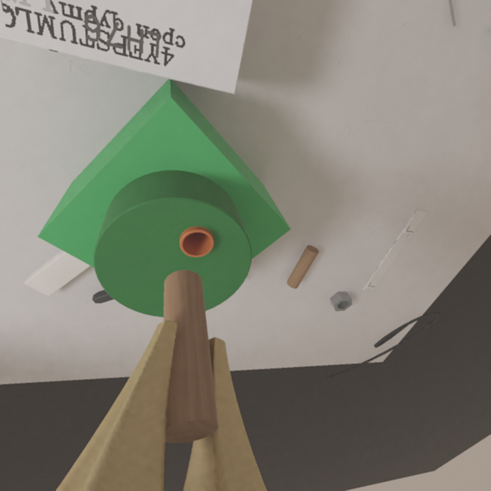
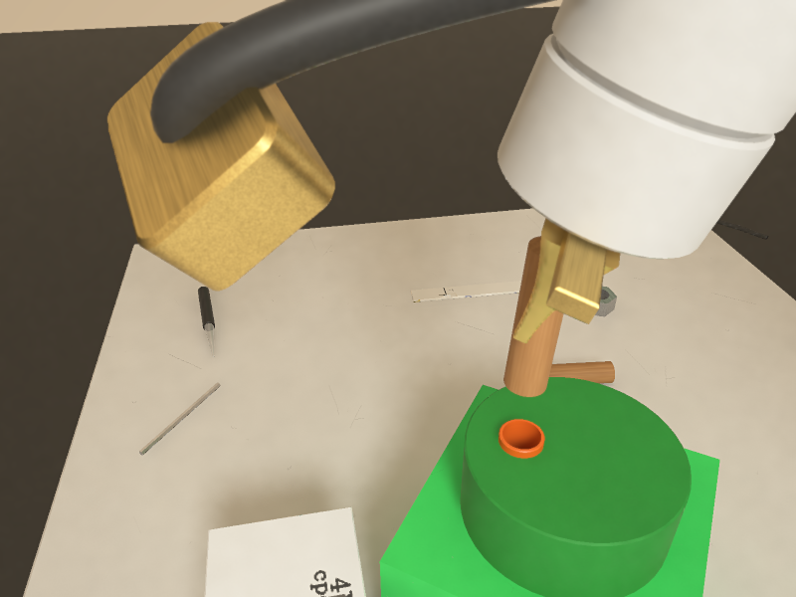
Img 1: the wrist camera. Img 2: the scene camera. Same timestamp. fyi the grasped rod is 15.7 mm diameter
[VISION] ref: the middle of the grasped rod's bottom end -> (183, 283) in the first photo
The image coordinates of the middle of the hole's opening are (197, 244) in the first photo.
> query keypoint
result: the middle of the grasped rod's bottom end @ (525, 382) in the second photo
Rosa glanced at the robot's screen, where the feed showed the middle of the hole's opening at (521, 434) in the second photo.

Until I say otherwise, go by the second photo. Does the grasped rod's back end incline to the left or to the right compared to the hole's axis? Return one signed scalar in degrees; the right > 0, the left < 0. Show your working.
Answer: Tip at (525, 382)
20 mm back along its center line: (534, 338)
If it were straight, that would be at (530, 339)
The difference has a component of 3.1 px to the right
At about 2.94 px/mm, that's 3.1 / 2.94 = 1.1 mm
Its back end leans asin(1.1 / 20) = 3° that way, so its tip points to the left
So: 3
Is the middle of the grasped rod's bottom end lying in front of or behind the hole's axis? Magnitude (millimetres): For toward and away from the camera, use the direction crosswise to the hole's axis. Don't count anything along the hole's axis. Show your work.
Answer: The second photo: tip at (525, 382), hole at (521, 434)
The first photo: tip at (183, 283), hole at (197, 244)
Let g be the gap along the axis, d the offset away from the second photo's camera, and s the offset to the right in the second photo
s ≈ -1.6 mm
In the second photo it looks 18.8 mm out along the axis: 0.7 g + 0.71 d = 18.8
In the first photo it looks -7.9 mm across the axis (right is positive): 0.77 d - 0.63 s = -7.9
Solving: g = 38.6 mm, d = -11.6 mm
So: 11.6 mm in front
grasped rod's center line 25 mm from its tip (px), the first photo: (185, 334)
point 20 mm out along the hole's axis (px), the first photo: (200, 267)
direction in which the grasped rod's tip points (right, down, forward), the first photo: [-0.19, -0.63, 0.75]
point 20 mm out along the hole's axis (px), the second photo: (526, 399)
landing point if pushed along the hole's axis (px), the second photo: (515, 454)
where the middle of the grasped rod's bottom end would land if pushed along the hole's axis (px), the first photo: (180, 233)
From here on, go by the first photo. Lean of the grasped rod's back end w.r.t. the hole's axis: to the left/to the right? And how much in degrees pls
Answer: 1° left
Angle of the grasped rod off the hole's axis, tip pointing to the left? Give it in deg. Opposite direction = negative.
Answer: -1
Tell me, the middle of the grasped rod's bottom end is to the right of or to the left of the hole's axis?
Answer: left
